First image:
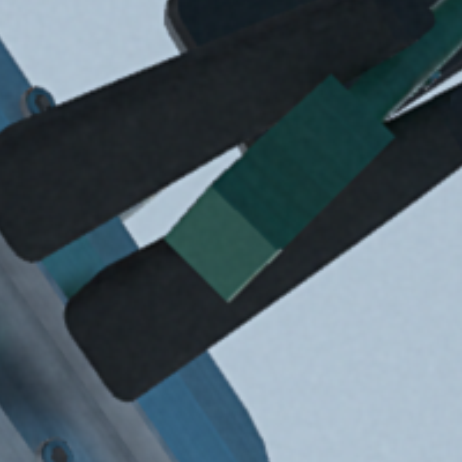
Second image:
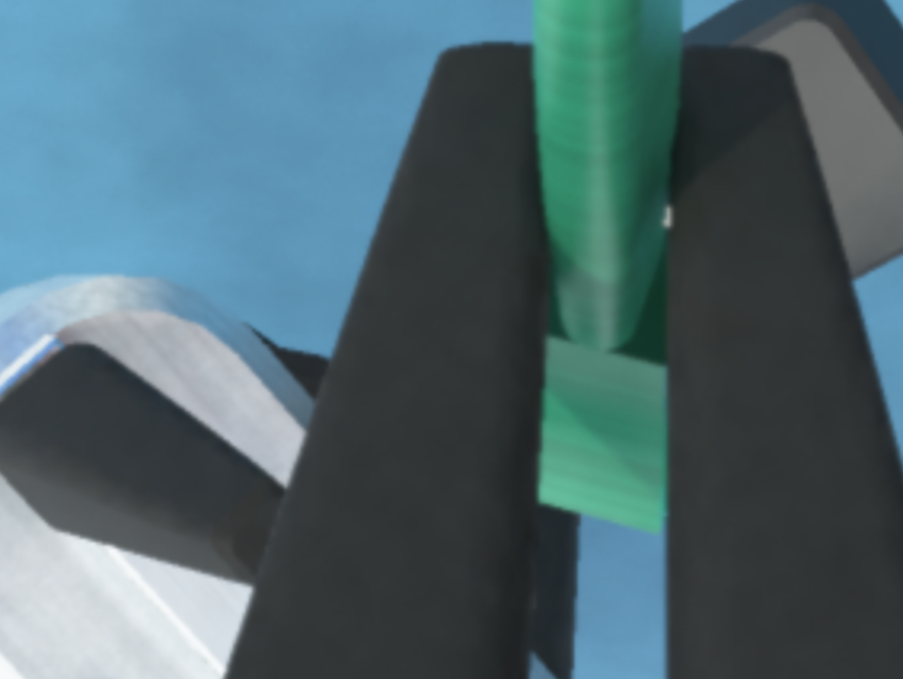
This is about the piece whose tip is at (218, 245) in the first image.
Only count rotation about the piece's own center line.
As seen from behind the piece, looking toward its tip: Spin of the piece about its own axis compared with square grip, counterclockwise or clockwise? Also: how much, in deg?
Clockwise, 16°
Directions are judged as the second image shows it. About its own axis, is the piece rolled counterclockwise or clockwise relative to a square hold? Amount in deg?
Clockwise, 16°
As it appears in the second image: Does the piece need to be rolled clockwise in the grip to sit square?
No
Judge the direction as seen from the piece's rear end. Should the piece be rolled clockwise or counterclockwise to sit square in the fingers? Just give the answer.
Counterclockwise
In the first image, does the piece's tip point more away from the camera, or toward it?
Toward
